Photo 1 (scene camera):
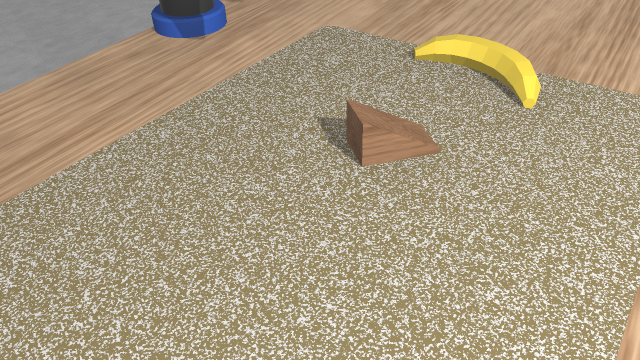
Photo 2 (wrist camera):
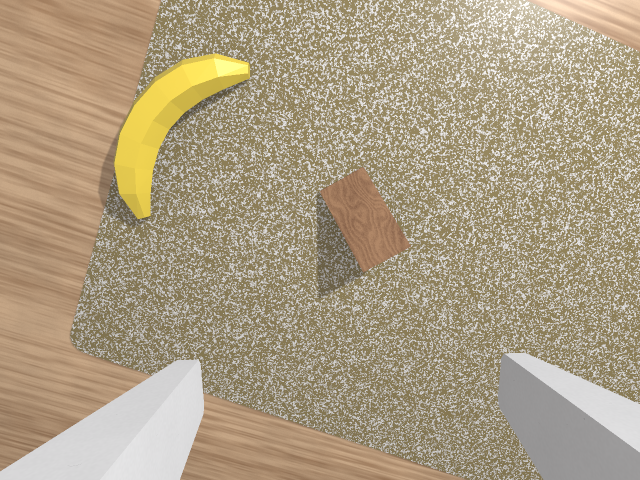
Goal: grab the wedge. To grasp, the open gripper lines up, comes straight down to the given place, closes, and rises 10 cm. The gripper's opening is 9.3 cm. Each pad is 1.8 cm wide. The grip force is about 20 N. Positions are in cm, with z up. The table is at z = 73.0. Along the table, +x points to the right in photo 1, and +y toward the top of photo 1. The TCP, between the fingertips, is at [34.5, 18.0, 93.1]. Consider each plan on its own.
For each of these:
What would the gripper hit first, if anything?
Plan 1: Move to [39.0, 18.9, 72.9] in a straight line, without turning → The wedge
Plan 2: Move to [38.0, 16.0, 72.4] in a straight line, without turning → The table
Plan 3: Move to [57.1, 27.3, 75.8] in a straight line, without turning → Nothing
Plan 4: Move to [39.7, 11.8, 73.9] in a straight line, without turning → Nothing
